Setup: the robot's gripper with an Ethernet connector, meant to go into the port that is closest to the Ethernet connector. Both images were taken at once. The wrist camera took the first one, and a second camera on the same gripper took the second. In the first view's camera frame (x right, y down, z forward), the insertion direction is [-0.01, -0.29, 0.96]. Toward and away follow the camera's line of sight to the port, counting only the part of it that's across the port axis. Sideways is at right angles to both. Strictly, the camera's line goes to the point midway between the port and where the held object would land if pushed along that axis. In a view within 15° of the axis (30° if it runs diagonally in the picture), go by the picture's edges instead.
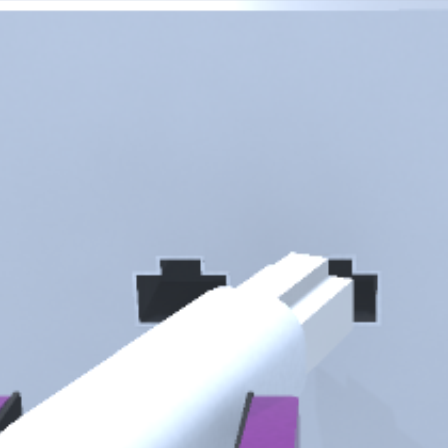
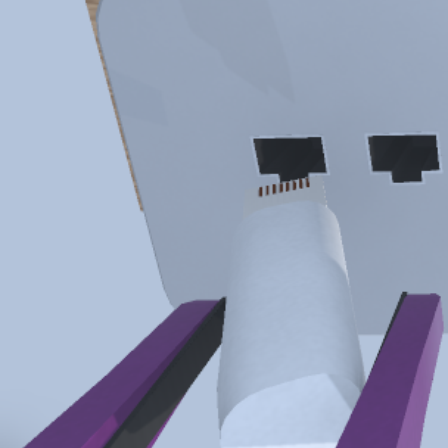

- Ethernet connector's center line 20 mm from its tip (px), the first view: [228, 364]
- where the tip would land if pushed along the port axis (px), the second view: [307, 175]
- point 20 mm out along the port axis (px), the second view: [233, 214]
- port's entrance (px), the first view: [332, 298]

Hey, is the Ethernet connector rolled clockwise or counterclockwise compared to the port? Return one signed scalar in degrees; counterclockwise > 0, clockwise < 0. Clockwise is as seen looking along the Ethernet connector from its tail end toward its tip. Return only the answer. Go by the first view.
0

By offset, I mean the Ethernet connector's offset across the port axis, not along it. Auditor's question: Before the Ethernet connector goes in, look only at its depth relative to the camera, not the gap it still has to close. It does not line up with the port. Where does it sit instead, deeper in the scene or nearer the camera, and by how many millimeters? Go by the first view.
Nearer the camera, 3.7 mm

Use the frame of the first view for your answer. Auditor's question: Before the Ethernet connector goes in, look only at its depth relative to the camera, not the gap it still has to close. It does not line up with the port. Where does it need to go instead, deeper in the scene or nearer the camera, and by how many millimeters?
Deeper in the scene, 3.7 mm
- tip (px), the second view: [287, 199]

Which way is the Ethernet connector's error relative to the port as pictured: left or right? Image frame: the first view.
Left

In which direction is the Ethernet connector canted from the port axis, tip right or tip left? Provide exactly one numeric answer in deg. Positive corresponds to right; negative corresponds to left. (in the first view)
24
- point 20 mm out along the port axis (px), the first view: [329, 367]
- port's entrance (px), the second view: [290, 155]
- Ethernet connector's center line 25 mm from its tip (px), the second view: [290, 281]
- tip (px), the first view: [311, 296]

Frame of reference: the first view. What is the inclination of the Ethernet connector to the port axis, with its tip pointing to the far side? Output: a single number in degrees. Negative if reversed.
-2

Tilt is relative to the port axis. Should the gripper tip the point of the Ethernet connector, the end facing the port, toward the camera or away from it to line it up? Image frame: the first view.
Away from it
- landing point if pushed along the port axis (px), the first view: [313, 271]
